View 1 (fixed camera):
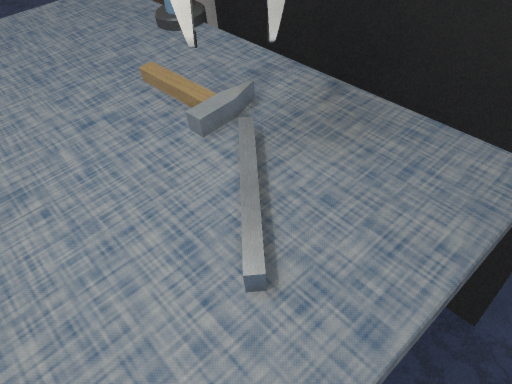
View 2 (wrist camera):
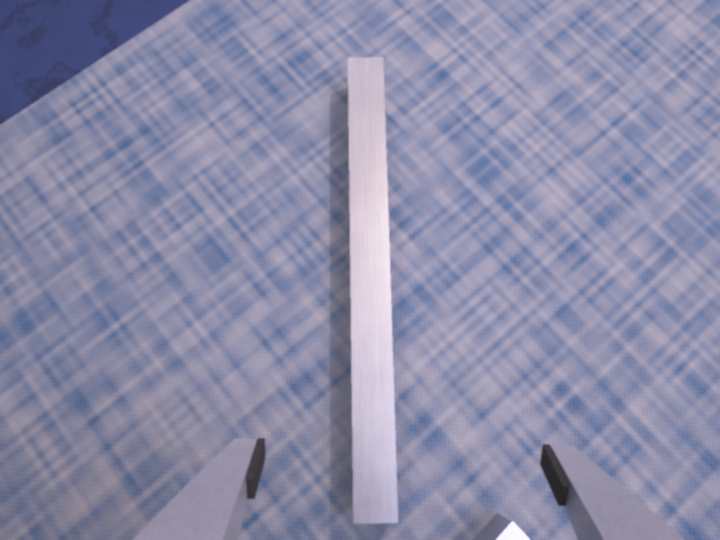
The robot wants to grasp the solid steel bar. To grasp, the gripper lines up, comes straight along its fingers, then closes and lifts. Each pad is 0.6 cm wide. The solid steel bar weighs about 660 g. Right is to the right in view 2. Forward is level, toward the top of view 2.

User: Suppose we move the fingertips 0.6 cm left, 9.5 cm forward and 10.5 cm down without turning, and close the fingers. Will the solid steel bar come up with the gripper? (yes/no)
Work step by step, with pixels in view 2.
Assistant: Open fingertips: (299, 224) and (439, 227)
Their height above the table: 1.6 cm
Way in: clear.
The fingers overlap it by 1.1 cm from their tips.
Width at the pads: 1.6 cm
Once gripped, the pads press on it head-on.
Weight: about 660 g
Center of mass: (369, 270)
The pads can hold that.
Answer: yes

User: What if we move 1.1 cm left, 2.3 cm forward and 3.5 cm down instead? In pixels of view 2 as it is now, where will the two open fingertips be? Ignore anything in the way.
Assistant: (251, 366) and (463, 370)

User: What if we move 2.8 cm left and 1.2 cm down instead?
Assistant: (162, 446) and (416, 452)

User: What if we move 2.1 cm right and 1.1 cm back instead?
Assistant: (356, 496) and (638, 503)
